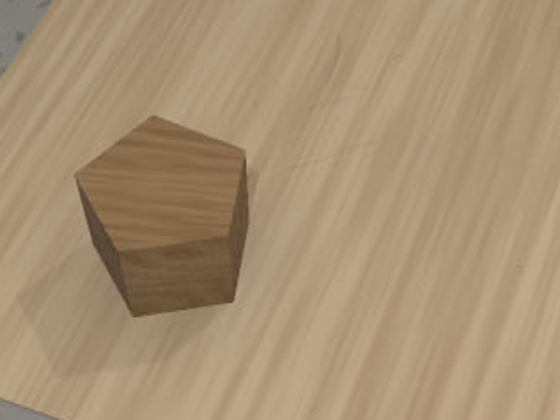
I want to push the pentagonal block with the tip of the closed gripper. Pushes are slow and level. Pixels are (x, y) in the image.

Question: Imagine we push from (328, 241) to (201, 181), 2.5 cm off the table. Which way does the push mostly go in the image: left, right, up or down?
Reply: left

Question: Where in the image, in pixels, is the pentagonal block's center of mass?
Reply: (169, 220)

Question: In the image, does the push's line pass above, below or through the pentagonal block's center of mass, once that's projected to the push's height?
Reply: Above it

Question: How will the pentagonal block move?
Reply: It slides, and turns counterclockwise by about 20° (seen from above).
